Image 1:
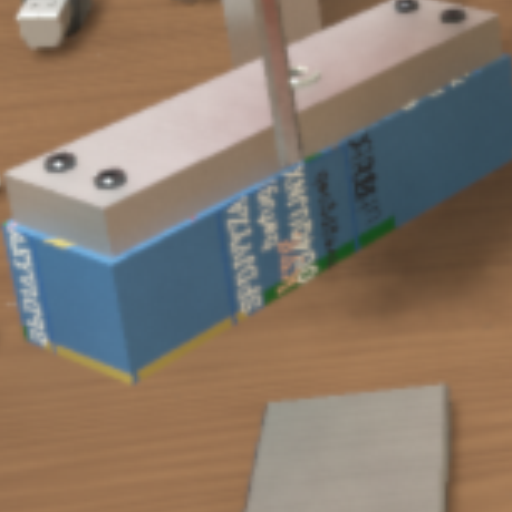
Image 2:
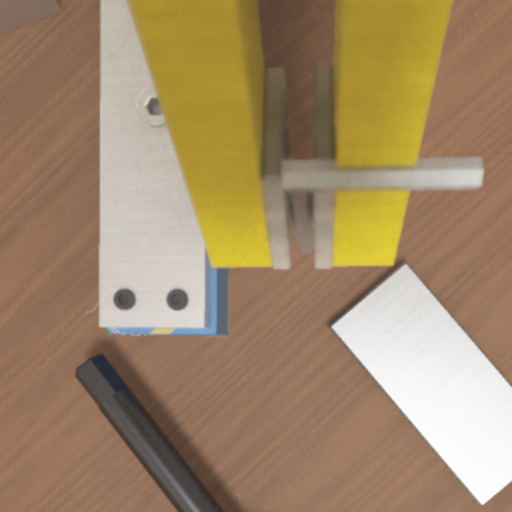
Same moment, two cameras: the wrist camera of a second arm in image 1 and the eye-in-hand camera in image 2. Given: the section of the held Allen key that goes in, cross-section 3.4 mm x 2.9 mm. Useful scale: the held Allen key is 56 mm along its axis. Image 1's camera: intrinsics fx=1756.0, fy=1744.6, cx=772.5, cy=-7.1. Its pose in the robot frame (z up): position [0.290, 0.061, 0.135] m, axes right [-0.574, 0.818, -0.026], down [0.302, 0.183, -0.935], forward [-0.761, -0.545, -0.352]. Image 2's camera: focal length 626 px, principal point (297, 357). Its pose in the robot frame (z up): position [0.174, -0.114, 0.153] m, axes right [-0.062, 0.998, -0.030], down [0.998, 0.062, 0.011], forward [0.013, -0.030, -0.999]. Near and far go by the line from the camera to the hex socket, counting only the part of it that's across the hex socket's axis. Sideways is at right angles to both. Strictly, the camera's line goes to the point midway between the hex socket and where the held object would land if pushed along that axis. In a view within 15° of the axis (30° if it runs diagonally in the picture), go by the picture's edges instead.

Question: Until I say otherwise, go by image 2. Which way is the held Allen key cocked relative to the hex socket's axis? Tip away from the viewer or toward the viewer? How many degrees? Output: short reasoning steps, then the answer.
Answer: If it were straight, the held Allen key would be seen about 9° from end-on
It's seen about 8° from end-on
Its tail end leans 9 - 8 = 1° toward the viewer, so its tip points away from the viewer
Answer: 1° away
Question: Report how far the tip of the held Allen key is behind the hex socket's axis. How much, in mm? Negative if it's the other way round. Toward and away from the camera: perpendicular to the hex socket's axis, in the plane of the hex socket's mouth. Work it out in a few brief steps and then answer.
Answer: Image 2: tip at (305, 246), hex socket at (155, 105)
Image 1: tip at (291, 160), hex socket at (293, 72)
Let g be the gap along the axis, d the offset away from image 2's camera, and s the offset to the right in image 2
s ≈ 14.1 mm
In image 2 it looks -35.2 mm out along the axis: 0.43 g + 0.9 d - 0.11 s = -35.2
In image 1 it looks -11.9 mm out along the axis: 0.93 g + 0.35 d - 0.14 s = -11.9
Solving: g = 4.1 mm, d = -39.4 mm
Answer: -39.4
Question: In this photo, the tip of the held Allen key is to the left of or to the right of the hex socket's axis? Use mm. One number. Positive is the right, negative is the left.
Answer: 14.1
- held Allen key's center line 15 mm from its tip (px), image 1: (275, 60)
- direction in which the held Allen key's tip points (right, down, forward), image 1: [0.04, 0.93, 0.38]
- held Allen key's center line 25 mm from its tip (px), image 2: (303, 224)
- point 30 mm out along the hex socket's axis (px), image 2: (103, 28)
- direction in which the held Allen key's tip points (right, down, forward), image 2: [0.03, -0.04, 1.00]
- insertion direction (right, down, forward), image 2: [0.03, -0.01, 1.00]
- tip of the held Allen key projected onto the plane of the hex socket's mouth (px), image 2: (306, 249)
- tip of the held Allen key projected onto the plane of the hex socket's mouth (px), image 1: (295, 187)
